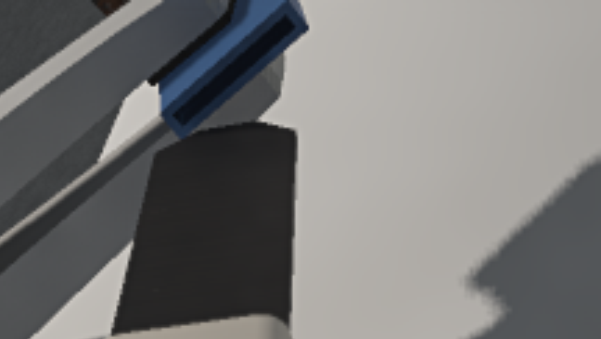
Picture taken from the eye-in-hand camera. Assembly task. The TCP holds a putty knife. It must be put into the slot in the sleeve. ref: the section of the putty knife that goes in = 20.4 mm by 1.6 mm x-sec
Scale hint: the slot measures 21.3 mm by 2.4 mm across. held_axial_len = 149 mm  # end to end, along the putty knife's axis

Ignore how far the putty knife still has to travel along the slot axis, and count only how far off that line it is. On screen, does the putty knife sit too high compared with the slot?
No
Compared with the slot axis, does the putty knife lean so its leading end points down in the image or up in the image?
Up
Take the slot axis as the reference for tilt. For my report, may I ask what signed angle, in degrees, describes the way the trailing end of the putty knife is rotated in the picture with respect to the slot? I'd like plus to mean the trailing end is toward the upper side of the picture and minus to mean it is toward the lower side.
-3°
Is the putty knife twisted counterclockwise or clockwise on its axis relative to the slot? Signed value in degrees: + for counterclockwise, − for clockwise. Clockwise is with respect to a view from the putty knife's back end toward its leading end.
-30
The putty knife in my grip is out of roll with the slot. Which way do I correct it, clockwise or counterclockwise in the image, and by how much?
Counterclockwise, by 30°.
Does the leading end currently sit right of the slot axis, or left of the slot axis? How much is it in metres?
Left, 0.0006 m
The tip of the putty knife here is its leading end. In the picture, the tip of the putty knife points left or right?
right
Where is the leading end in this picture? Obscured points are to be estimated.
(228,127)
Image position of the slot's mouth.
(233,71)
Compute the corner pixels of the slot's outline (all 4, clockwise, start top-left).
(171,114), (286,14), (296,27), (182,127)
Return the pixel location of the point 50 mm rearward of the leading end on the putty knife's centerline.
(208,267)
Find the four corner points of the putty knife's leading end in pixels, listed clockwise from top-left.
(199,129), (257,120), (257,125), (200,135)
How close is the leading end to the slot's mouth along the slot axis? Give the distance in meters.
Hard to tell when looking along the axis: roughly 0.0000 to 0.0230 m. A side view would help.
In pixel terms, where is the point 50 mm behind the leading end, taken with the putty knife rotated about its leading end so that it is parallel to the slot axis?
(245,247)
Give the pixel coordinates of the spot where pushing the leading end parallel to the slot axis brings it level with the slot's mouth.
(228,124)
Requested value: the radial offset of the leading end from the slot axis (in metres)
0.0075 m
